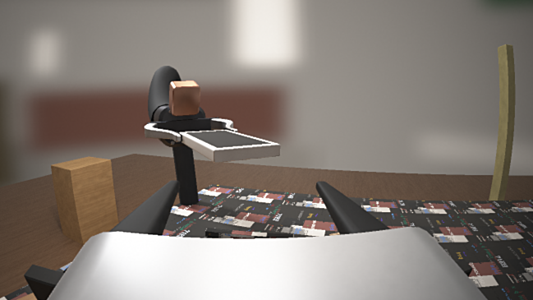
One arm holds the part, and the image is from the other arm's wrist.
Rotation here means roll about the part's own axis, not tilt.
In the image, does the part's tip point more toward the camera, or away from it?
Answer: Toward
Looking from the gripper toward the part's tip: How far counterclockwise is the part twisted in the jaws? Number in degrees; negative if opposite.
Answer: 2
